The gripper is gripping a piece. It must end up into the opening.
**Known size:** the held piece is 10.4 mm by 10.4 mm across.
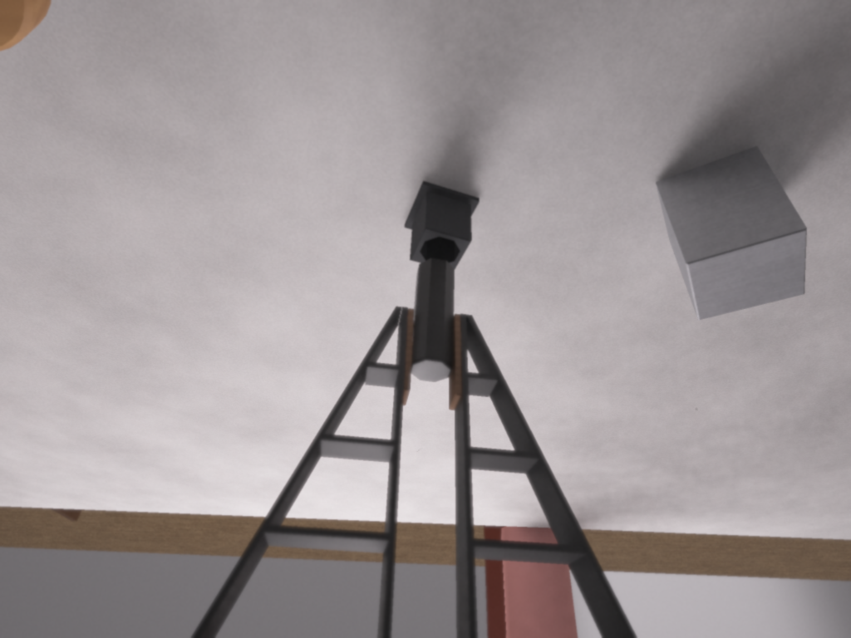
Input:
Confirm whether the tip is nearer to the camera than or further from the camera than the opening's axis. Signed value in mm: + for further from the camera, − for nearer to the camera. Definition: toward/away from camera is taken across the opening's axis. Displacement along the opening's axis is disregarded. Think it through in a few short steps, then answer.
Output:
Tip at (435, 270), opening at (439, 251)
Gap along the axis ≈ 6.6 mm
Pushed straight in, it lands at (436, 254)
Its miss has a component of 2.9 px further from the camera
Scale that way ≈ 2.42 px/mm
Offset = 2.9 / 2.42 = 1.2 mm
So: 1.2

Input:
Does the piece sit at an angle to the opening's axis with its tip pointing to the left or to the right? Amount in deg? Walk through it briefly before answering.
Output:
Tip at (435, 270)
30 mm back along its center line: (431, 356)
If it were straight, that would be at (433, 357)
The difference has a component of 1.7 px to the left
At about 3.96 px/mm, that's 1.7 / 3.96 = 0.4 mm
Its back end leans asin(0.4 / 30) = 1° that way, so its tip points to the right
So: 1° right

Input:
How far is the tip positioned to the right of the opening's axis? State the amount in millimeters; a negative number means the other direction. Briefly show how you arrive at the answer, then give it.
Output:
Tip at (435, 270), opening at (439, 251)
Gap along the axis ≈ 6.6 mm
Pushed straight in, it lands at (436, 254)
Its miss has a component of 3.8 px to the left
Scale that way ≈ 3.39 px/mm
Offset = 3.8 / 3.39 = 1.1 mm
So: -1.1

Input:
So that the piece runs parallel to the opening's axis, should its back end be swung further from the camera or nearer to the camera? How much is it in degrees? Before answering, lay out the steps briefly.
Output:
If it were straight, the piece would be seen about 47° from end-on
It's seen about 46° from end-on
Its back end leans 47 - 46 = 1° nearer to the camera, so its tip points further from the camera
So: 1° further

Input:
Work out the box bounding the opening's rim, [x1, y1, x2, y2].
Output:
[420, 237, 459, 265]

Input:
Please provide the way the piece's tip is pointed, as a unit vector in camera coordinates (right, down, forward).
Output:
[0.05, -0.78, 0.63]

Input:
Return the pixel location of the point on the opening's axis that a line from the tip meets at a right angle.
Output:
(439, 267)
